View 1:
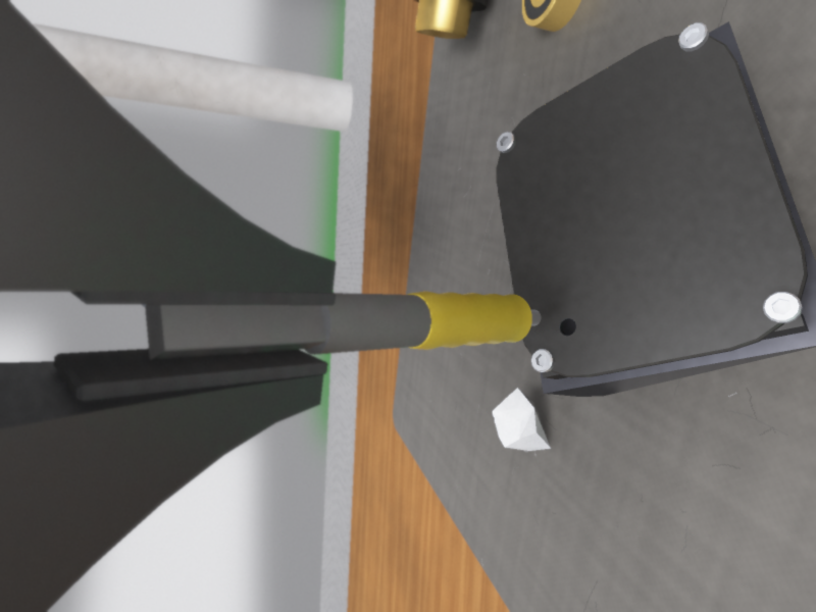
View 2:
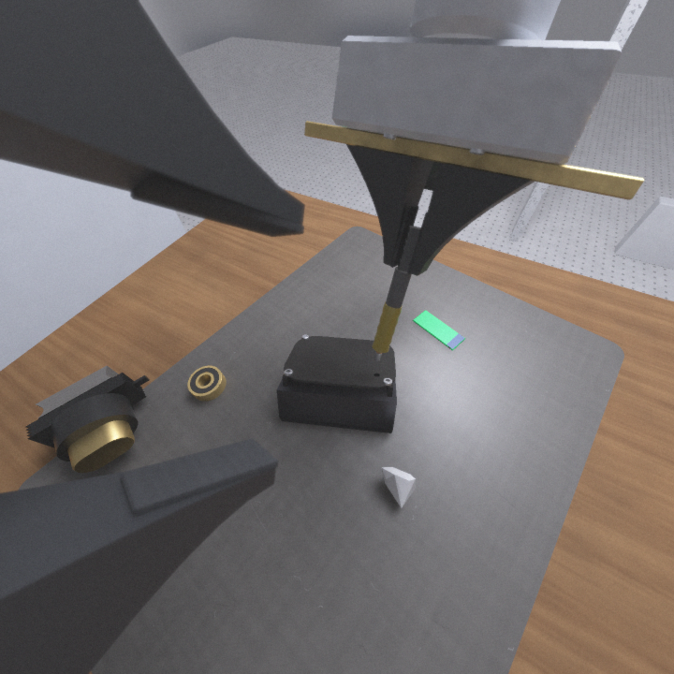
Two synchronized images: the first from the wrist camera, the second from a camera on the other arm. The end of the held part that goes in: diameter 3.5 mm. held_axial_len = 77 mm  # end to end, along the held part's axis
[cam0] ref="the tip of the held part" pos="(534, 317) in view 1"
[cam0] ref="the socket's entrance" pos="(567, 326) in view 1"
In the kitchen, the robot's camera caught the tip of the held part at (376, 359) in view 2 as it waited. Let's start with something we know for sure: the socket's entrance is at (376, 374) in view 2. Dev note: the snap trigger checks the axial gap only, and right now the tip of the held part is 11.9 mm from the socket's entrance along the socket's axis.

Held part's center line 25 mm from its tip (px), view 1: (460, 319)
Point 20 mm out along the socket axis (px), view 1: (522, 313)
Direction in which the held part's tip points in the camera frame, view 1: [0.71, 0.00, 0.70]
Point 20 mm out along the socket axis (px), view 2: (379, 346)
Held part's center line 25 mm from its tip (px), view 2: (387, 324)
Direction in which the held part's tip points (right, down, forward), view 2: [-0.16, 0.83, 0.54]
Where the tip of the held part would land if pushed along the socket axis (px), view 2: (375, 376)
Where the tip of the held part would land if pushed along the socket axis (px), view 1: (559, 325)
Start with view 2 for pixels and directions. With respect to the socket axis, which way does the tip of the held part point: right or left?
Left
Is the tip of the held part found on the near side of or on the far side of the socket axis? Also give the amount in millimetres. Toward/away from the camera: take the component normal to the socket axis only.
2 mm to the near side
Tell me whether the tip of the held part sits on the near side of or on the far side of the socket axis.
Near side
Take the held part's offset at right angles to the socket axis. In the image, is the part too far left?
Yes
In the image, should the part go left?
No
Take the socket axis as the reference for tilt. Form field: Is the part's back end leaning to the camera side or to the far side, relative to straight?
The back end leans 4° to the camera side.
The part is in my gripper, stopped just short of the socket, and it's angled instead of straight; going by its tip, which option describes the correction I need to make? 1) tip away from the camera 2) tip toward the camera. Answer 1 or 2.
2
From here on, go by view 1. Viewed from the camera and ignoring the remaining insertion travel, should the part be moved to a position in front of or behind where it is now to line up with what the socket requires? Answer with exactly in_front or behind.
in_front
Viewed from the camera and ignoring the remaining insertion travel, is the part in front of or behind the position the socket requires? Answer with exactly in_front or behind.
behind
